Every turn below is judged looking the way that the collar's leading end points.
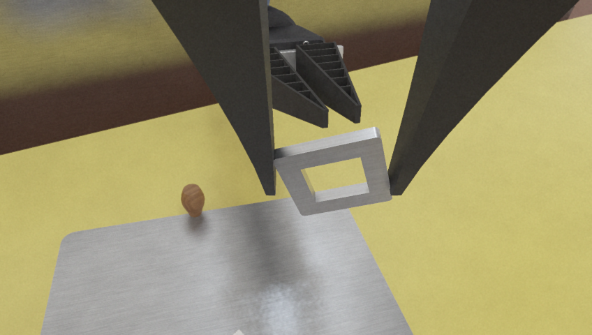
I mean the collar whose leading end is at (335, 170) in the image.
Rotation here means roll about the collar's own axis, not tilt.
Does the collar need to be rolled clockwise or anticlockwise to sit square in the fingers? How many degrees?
17 degrees clockwise
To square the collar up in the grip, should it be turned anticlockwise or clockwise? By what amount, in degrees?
17 degrees clockwise
